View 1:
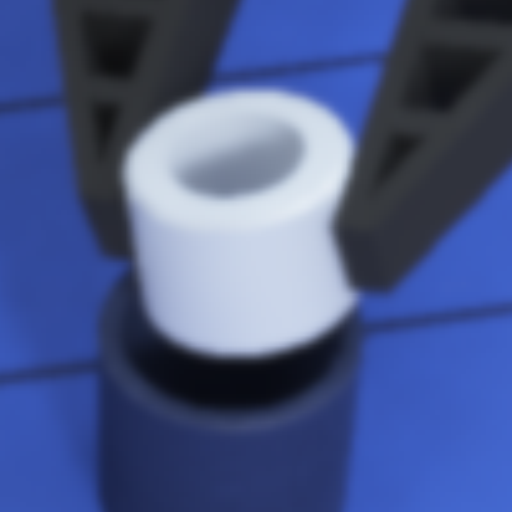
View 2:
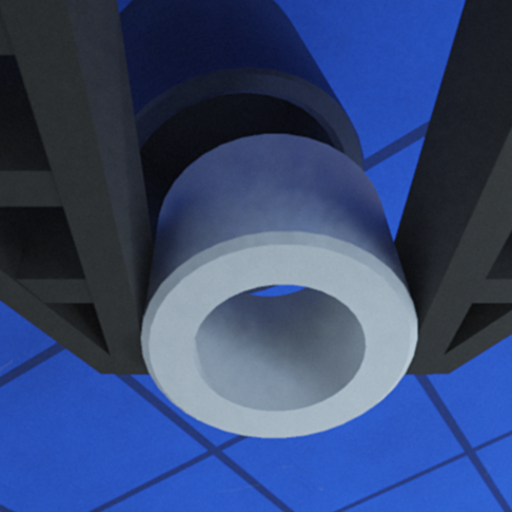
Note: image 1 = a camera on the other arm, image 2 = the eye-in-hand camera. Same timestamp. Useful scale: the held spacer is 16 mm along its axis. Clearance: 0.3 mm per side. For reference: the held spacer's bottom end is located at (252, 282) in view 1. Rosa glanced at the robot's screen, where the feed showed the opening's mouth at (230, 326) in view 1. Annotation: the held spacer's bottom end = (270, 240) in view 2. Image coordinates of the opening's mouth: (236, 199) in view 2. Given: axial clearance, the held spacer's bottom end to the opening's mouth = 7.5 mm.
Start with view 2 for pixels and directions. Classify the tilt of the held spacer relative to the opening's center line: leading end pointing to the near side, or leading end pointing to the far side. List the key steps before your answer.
If it were straight, the held spacer would be seen about 40° from end-on
It's seen about 34° from end-on
Its back end leans 40 - 34 = 6° to the near side, so its leading end points to the far side
Answer: far side
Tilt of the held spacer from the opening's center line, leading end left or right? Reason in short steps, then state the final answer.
Leading end at (270, 240)
10 mm back along its center line: (275, 303)
If it were straight, that would be at (294, 307)
The difference has a component of 16.6 px left
At about 11.19 px/mm, that's 16.6 / 11.19 = 1.5 mm
Its back end leans asin(1.5 / 10) = 9° that way, so its leading end points right
Answer: right
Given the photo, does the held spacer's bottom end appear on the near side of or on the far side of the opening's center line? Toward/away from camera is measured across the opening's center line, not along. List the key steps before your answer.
View 2: leading end at (270, 240), opening at (236, 199)
View 1: leading end at (252, 282), opening at (230, 326)
Let g be the gap along the axis, d the offset away from view 2's camera, and s the offset to the right in view 2
s ≈ 2.0 mm
In view 2 it looks 4.9 mm out along the axis: 0.58 g + 0.81 d - 0.02 s = 4.9
In view 1 it looks 4.7 mm out along the axis: 0.69 g - 0.73 d - 0.01 s = 4.7
Solving: g = 7.6 mm, d = 0.7 mm
Answer: far side
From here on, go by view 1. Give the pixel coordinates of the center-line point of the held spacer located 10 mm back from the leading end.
(242, 206)
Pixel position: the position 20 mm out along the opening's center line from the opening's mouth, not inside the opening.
(238, 190)
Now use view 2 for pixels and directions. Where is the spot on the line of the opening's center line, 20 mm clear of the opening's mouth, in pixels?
(277, 329)
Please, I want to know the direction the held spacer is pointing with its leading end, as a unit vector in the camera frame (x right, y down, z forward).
[0.00, -0.65, 0.76]
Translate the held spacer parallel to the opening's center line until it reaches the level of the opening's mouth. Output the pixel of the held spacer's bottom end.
(255, 198)
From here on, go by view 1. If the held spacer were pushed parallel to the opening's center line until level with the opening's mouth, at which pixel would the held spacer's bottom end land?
(249, 331)
